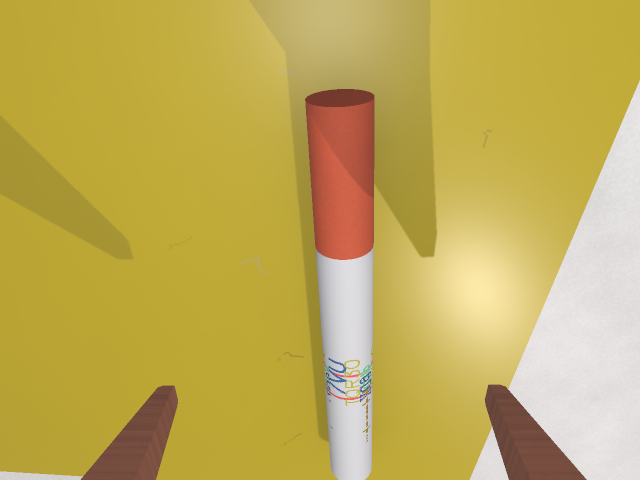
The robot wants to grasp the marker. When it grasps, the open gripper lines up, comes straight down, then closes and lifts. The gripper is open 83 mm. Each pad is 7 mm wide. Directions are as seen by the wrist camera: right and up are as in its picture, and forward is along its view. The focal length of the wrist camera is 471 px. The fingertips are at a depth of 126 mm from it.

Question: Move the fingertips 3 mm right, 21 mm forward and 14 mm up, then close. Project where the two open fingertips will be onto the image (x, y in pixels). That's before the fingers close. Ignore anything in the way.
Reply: (207, 327) and (472, 326)

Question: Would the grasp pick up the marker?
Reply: Yes.

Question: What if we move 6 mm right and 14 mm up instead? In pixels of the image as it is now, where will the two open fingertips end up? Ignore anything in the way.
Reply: (199, 339) and (510, 338)

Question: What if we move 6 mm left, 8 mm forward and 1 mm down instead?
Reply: (162, 386) and (455, 385)

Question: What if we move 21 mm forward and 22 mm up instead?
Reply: (196, 302) and (462, 300)

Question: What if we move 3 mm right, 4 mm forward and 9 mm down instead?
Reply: (192, 419) and (493, 419)
